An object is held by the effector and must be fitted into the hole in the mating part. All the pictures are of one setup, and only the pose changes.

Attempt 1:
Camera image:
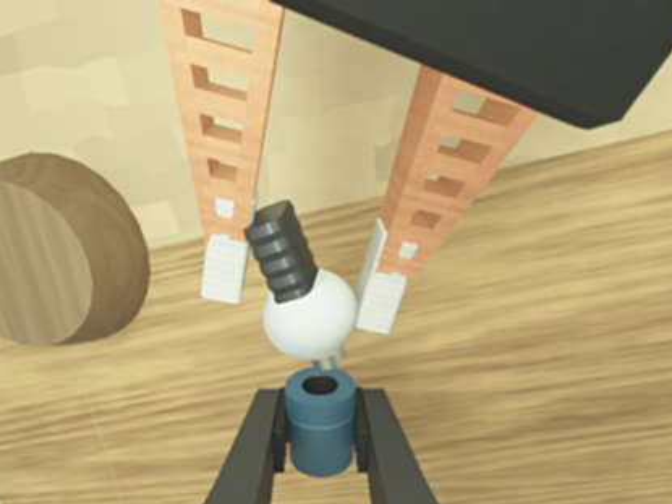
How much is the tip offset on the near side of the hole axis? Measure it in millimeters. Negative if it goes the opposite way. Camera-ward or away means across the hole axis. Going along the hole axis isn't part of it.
1.6
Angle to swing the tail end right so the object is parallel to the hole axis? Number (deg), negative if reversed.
19.8
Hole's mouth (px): [320, 384]
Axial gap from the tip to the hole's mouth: 8.1 mm

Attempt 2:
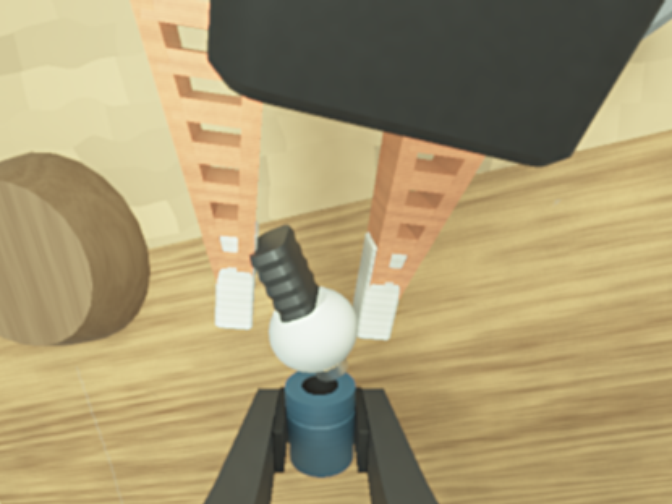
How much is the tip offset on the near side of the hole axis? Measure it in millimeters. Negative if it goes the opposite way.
-3.1
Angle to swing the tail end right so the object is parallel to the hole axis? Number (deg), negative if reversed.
21.6
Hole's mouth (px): [320, 384]
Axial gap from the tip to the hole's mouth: 2.1 mm

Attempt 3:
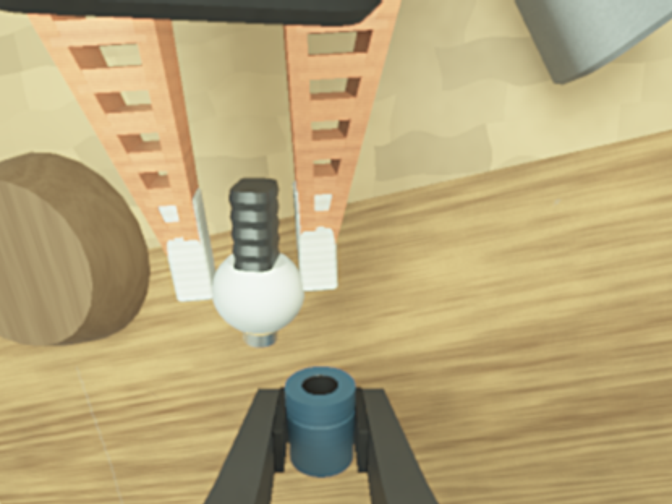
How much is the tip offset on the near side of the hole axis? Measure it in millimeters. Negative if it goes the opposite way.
-6.9
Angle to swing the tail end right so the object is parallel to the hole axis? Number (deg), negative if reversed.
-2.8
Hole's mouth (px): [320, 384]
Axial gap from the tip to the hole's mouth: 9.8 mm

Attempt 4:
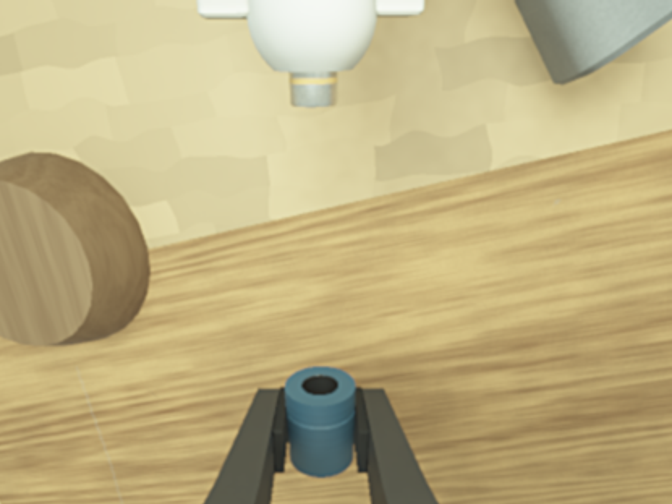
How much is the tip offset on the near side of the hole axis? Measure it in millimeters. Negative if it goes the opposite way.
0.0
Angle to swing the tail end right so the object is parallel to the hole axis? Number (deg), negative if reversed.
0.0
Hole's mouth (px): [320, 384]
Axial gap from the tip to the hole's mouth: 60.2 mm

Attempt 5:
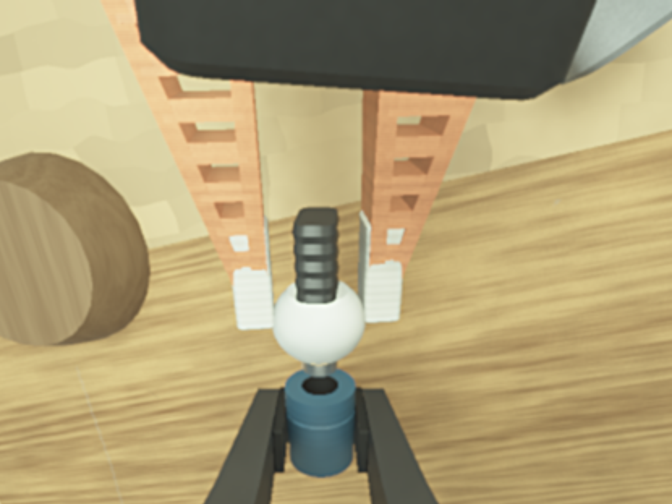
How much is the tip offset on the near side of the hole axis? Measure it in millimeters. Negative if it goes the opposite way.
0.0
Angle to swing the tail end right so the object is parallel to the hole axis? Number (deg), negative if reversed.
0.1
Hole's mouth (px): [320, 384]
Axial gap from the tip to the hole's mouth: 5.0 mm

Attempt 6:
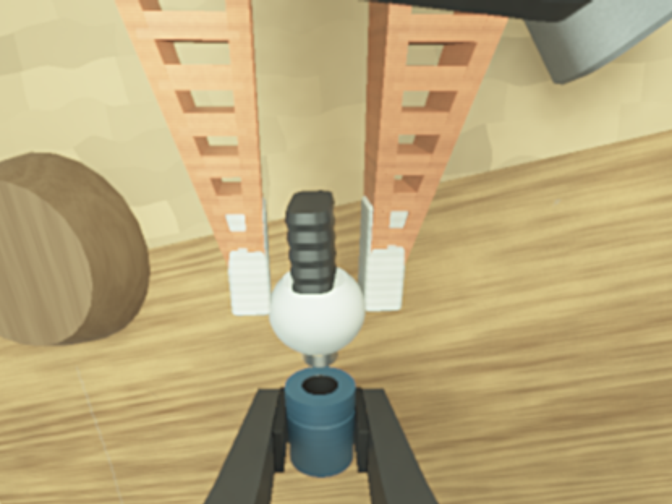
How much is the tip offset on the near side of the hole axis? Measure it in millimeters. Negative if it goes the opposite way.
1.6
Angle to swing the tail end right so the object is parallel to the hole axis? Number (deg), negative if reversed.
2.1
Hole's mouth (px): [320, 384]
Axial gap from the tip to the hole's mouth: 8.8 mm

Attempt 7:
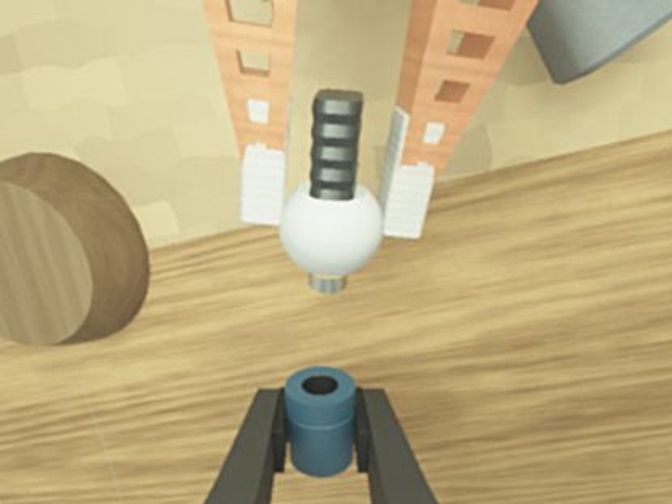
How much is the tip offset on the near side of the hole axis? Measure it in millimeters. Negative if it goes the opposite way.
-0.2
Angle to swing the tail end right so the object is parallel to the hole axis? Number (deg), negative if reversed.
-3.9
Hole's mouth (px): [320, 384]
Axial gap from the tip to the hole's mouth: 26.1 mm
